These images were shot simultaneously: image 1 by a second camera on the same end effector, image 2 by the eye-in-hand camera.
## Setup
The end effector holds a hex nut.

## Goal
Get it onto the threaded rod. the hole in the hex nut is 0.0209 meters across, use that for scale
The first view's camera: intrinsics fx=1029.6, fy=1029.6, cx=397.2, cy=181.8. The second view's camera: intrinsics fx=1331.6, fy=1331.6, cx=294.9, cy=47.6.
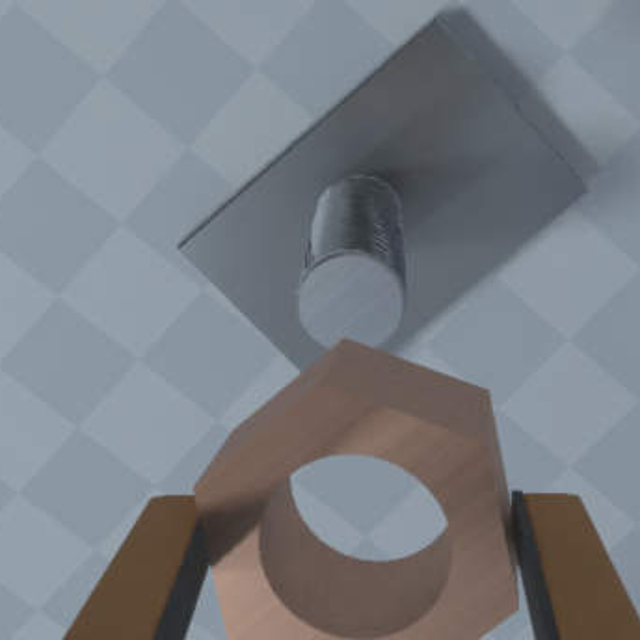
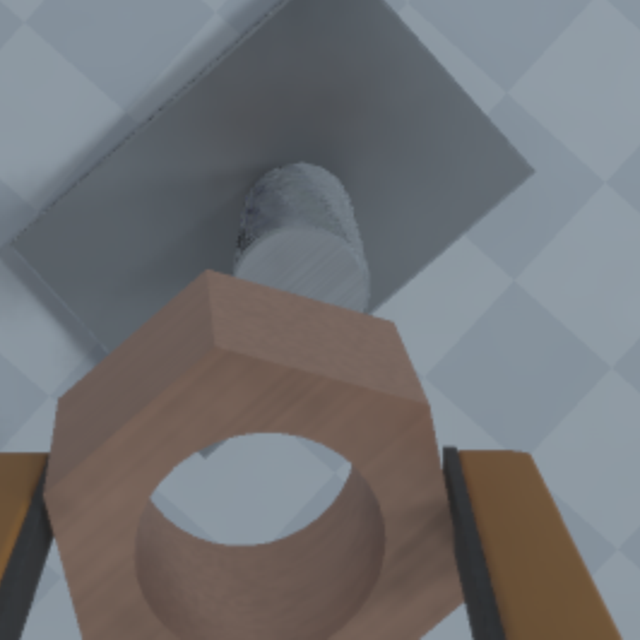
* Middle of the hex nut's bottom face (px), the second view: (246, 446)
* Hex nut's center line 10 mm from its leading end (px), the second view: (254, 503)

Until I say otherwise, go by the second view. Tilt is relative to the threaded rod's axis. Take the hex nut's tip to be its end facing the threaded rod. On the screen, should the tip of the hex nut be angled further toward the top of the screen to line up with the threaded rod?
No

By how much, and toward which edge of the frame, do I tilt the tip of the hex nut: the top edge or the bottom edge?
8° toward the bottom edge
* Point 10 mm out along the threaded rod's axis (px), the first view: (348, 327)
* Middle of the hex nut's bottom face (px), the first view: (374, 480)
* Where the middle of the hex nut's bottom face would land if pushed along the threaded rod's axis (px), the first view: (380, 306)
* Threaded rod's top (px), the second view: (299, 294)

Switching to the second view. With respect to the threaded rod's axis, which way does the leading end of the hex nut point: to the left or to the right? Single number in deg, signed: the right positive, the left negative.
-6

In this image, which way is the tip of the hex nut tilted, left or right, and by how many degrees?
Left, 6 degrees
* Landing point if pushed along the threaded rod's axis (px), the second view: (261, 292)

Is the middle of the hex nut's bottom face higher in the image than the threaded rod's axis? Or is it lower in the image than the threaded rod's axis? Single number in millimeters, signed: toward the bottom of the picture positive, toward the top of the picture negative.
0
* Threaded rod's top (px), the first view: (350, 304)
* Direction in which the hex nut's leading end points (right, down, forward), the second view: [-0.10, -0.21, 0.97]
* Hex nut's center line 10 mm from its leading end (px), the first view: (363, 518)
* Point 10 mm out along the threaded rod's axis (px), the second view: (299, 314)

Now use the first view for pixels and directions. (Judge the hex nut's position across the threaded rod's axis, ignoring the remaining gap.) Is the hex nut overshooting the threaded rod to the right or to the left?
right
